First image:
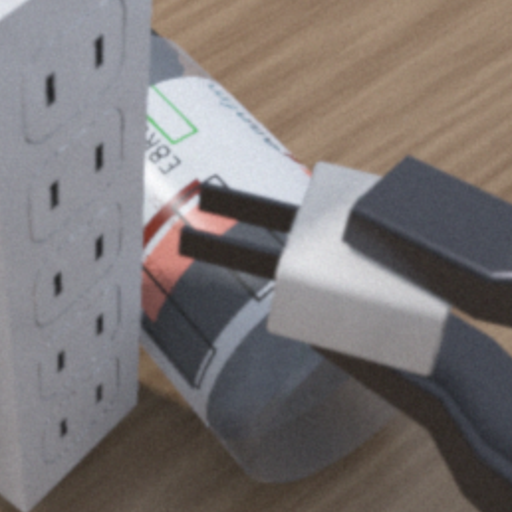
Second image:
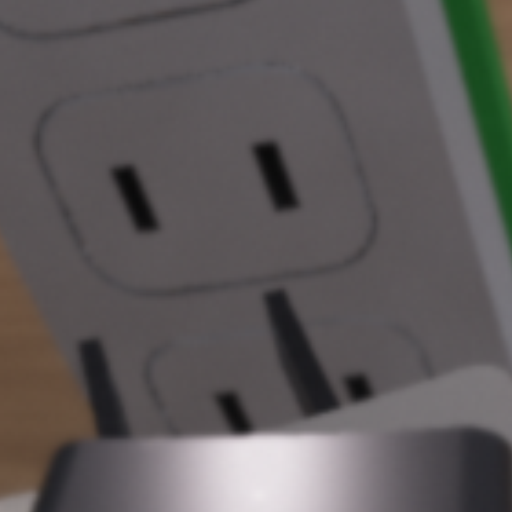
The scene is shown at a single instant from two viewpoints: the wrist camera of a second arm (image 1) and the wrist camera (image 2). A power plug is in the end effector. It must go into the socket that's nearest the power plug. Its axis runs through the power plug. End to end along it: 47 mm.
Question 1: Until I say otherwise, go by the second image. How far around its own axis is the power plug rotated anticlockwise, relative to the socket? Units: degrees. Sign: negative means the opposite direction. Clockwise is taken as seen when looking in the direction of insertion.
-7
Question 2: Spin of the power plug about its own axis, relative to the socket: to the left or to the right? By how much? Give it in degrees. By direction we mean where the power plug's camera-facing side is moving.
right, 7 degrees
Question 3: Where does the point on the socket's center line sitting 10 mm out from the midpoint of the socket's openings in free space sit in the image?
[184, 261]
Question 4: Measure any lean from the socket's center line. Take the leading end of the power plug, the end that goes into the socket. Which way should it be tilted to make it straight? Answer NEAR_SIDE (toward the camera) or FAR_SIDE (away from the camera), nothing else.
NEAR_SIDE
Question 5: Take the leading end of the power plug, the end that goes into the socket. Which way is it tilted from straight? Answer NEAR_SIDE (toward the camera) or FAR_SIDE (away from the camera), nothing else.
FAR_SIDE
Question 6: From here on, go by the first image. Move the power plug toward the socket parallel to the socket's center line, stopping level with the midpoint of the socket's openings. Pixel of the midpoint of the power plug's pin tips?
[90, 155]
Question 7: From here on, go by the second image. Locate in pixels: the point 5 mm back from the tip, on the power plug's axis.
[205, 393]
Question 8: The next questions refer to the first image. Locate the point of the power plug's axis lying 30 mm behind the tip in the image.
[353, 260]
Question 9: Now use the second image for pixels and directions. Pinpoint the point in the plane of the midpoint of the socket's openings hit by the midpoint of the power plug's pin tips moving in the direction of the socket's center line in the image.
[237, 157]
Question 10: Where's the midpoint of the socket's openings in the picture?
[204, 188]
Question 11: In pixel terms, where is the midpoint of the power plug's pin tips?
[190, 348]
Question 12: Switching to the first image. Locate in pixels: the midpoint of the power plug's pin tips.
[189, 217]
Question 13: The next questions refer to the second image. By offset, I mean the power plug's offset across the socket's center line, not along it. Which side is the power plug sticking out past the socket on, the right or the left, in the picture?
right
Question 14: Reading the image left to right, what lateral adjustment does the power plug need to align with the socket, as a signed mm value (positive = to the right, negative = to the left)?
-2 mm
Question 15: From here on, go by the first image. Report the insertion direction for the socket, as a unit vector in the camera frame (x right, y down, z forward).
[-0.75, -0.49, 0.45]
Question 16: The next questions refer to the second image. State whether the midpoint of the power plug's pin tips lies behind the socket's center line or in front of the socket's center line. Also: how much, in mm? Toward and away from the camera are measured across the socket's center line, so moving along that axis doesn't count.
in front, 4 mm
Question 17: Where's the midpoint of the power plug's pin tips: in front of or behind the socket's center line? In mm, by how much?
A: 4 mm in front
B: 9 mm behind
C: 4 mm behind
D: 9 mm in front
A
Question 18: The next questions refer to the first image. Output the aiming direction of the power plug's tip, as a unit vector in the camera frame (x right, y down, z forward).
[-0.94, -0.25, 0.24]
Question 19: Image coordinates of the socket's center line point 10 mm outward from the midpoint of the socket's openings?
[117, 201]
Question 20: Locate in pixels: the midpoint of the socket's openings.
[77, 176]
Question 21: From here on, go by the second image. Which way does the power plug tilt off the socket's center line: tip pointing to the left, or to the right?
left
